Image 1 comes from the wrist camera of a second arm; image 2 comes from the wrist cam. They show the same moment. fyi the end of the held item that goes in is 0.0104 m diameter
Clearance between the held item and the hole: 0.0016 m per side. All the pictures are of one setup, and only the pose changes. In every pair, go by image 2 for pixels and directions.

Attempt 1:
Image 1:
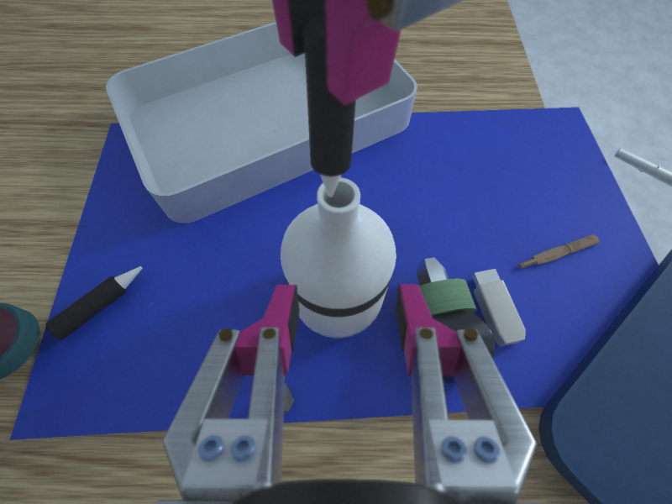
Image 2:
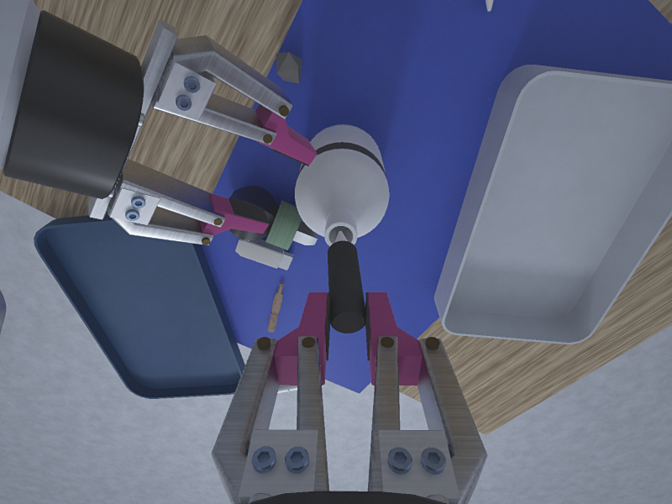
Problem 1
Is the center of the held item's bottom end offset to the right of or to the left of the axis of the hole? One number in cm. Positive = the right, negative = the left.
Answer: -0.03
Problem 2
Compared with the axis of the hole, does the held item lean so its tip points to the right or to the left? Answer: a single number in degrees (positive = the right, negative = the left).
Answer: -3.8
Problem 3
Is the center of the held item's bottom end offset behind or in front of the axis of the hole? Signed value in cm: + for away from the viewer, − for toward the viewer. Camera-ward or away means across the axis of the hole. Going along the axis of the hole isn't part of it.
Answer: -0.42
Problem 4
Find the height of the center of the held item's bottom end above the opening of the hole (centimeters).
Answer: 0.29

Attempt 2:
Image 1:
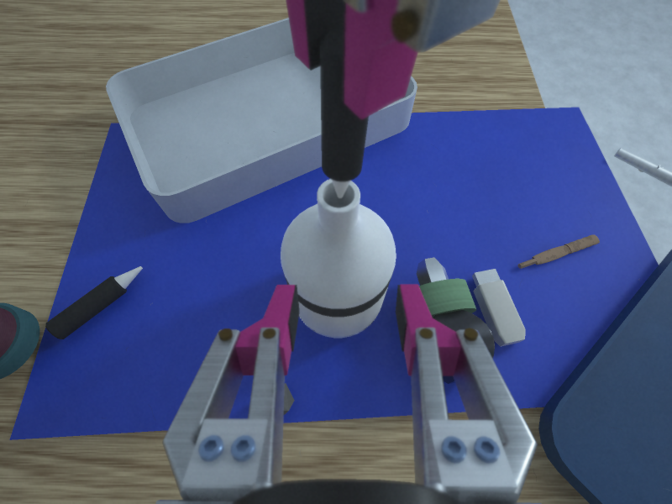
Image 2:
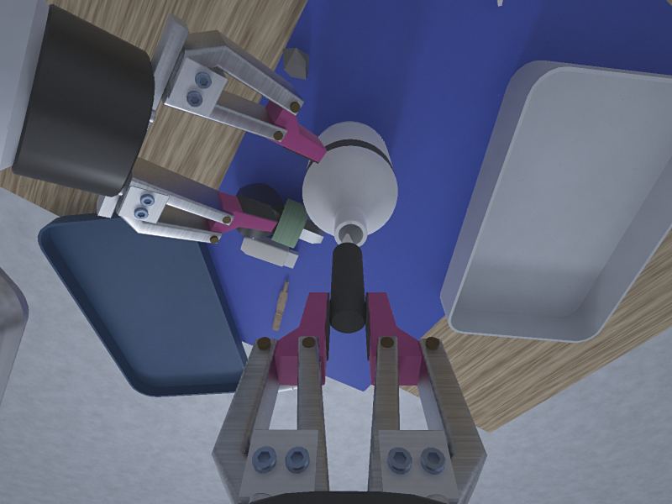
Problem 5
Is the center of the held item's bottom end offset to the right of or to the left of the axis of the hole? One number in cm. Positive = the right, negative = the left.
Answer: -0.19
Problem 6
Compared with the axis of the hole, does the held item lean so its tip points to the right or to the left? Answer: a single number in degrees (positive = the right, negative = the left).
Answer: 0.0
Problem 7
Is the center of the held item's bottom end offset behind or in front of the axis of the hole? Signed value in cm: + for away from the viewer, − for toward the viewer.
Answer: -0.06
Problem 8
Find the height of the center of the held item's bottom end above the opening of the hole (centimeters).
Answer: 0.13
